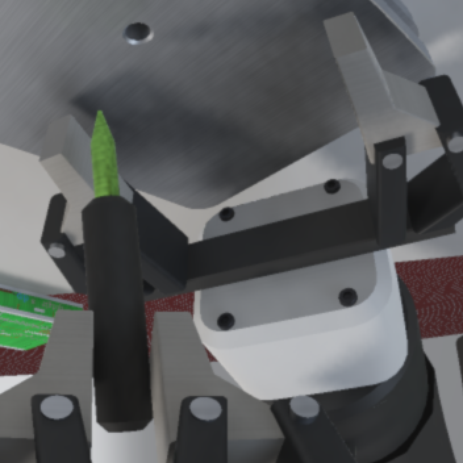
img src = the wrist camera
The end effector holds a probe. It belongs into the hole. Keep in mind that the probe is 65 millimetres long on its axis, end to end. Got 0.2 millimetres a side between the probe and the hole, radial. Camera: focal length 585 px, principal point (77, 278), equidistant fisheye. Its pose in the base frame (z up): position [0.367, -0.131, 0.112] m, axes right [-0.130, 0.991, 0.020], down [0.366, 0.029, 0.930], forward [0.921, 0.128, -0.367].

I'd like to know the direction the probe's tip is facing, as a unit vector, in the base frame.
[-0.18, -0.07, -0.98]
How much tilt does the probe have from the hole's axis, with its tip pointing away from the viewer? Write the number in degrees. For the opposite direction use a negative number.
-11
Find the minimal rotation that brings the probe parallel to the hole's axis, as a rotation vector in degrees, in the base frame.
[4, -10, 0]
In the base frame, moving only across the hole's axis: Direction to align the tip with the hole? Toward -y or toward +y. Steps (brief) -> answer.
Move to the right ≈ 9.5 mm, along [-0.24, 0.97, 0.00]
Move away from the viewer ≈ -7.4 mm, along [0.97, 0.24, 0.00]
y: 9.5 × 0.97 + -7.4 × 0.24 = 7.4 mm
=> +y
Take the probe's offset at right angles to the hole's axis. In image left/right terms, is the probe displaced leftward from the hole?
Yes
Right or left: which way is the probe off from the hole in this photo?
It's off to the left.
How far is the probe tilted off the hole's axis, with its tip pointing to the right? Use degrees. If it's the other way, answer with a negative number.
-2
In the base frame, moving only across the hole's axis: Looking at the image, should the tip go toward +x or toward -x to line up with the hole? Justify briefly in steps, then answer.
Move to the right ≈ 9.5 mm, along [-0.24, 0.97, 0.00]
Move away from the viewer ≈ -7.4 mm, along [0.97, 0.24, 0.00]
x: 9.5 × -0.24 + -7.4 × 0.97 = -9.5 mm
=> -x
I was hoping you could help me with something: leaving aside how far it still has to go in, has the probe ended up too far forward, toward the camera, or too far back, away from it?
back
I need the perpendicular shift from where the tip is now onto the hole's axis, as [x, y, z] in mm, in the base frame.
[-9.4, 7.5, 0.0]
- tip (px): (99, 111)
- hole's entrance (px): (138, 33)
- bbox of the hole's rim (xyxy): [125, 24, 151, 42]
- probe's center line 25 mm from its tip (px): (109, 224)
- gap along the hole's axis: 15.1 mm
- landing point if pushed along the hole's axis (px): (96, 59)
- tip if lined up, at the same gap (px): (144, 85)
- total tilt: 11 degrees
